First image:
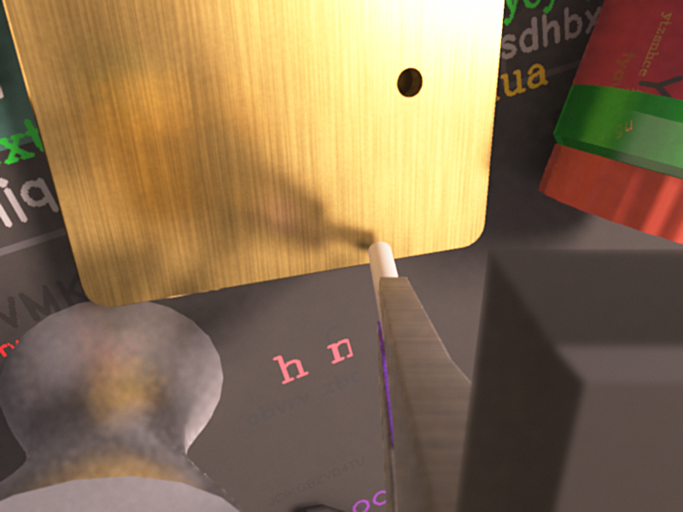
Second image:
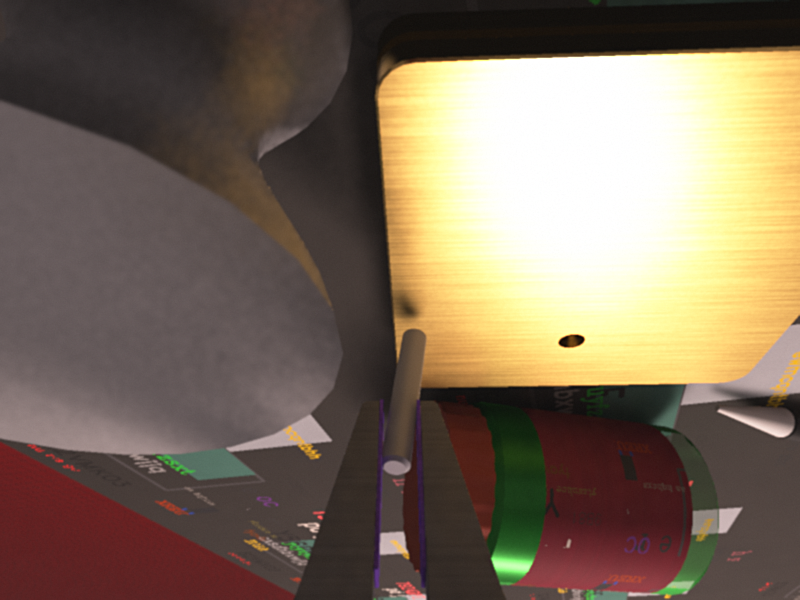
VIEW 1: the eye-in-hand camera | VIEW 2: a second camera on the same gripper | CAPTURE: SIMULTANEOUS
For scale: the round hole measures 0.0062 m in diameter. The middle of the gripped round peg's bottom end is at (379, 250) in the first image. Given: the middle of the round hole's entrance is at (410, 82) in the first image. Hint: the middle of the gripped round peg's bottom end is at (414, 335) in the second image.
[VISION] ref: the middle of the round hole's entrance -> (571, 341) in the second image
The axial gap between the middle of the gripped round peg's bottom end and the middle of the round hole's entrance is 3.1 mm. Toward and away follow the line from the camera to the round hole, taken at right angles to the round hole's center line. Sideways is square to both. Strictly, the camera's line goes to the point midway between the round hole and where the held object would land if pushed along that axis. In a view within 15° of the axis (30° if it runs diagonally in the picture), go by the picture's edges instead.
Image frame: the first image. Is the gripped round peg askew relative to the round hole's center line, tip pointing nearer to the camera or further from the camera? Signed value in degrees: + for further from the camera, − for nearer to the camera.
+10
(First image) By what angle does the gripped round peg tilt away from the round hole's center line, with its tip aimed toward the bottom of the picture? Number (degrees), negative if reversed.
-14
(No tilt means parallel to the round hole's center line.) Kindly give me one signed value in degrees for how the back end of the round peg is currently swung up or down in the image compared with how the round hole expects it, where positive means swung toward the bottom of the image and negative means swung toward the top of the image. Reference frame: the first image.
+14°
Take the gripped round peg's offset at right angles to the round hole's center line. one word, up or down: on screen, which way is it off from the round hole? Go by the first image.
down
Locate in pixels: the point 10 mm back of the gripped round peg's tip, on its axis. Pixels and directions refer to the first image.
(384, 273)
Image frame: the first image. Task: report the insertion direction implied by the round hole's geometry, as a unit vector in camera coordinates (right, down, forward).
[-0.31, -0.38, 0.87]
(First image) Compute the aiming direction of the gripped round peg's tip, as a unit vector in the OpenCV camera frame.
[-0.04, -0.51, 0.86]
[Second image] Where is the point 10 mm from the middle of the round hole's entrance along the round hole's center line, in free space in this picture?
(579, 379)
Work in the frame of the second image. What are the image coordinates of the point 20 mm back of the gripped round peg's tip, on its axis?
(404, 403)
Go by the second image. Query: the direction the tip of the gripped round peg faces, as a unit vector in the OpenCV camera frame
[0.12, -0.61, 0.78]
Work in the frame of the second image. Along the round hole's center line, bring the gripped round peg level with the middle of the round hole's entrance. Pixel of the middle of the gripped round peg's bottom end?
(414, 323)
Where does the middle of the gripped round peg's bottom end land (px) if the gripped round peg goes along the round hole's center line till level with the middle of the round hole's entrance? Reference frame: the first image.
(374, 245)
